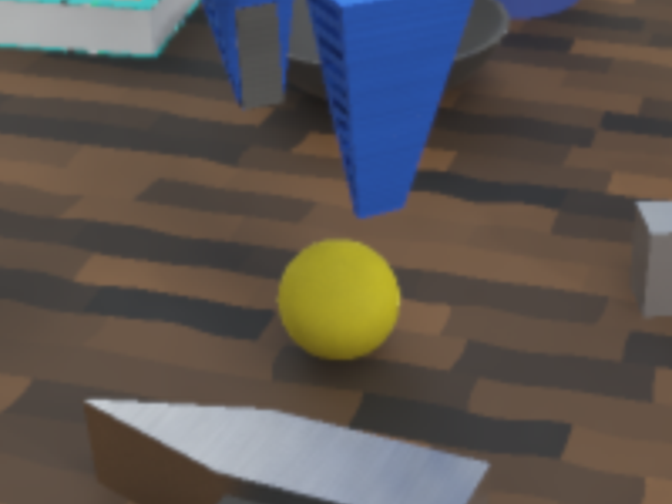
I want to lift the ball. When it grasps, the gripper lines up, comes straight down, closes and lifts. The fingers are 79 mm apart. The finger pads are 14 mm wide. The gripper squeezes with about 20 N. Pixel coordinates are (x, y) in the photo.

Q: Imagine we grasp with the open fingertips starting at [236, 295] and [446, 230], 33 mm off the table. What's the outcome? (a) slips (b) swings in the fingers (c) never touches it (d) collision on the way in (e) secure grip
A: a
